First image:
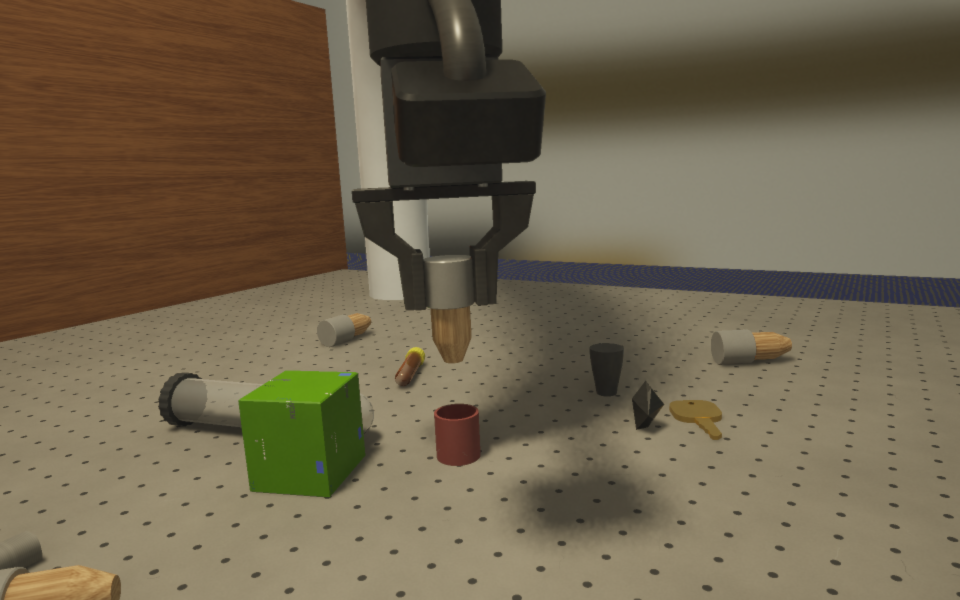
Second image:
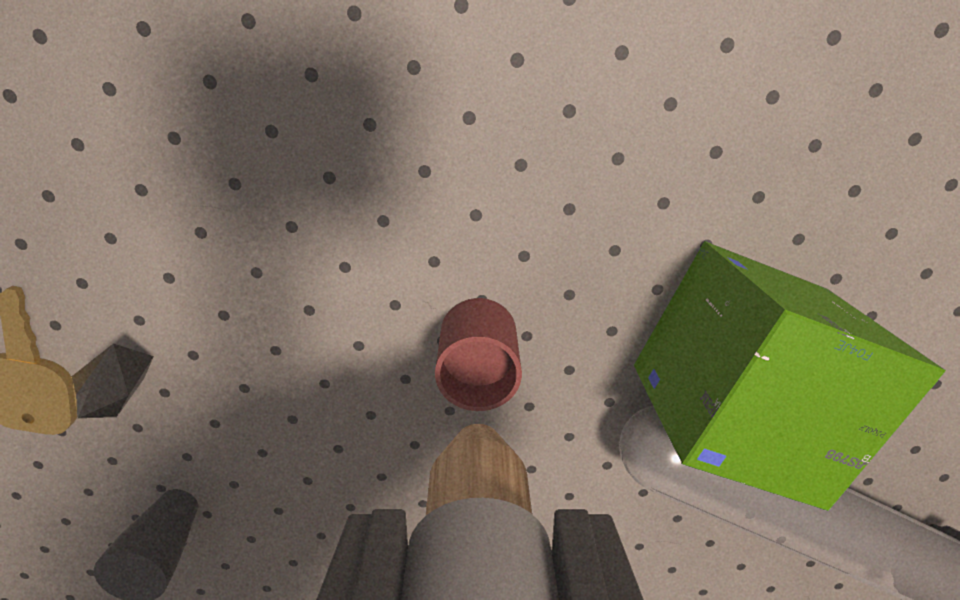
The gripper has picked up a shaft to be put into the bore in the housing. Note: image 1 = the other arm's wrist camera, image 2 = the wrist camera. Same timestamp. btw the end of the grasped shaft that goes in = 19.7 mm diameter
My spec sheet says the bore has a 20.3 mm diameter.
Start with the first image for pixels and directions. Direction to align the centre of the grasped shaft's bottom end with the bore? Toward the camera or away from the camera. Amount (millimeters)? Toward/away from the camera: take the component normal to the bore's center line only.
0.1 mm toward
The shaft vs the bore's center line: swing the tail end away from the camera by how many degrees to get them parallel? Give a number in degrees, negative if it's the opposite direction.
0
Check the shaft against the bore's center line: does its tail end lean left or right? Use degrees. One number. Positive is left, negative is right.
1
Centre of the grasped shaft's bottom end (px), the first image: (453, 360)
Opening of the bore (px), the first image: (456, 411)
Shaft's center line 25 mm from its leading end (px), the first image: (450, 312)
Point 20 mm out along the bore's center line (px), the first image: (454, 374)
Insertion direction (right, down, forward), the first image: [0.04, 0.98, 0.21]
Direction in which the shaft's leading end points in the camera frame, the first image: [0.05, 0.98, 0.21]
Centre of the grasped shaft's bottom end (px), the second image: (478, 441)
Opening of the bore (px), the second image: (478, 375)
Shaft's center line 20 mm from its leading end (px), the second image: (478, 510)
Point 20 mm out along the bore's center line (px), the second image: (478, 421)
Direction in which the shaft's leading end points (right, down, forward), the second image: [-0.01, -0.41, 0.91]
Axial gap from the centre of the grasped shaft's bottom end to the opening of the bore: 27.4 mm
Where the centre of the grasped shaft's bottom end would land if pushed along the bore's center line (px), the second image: (478, 375)
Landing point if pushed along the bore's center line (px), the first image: (456, 411)
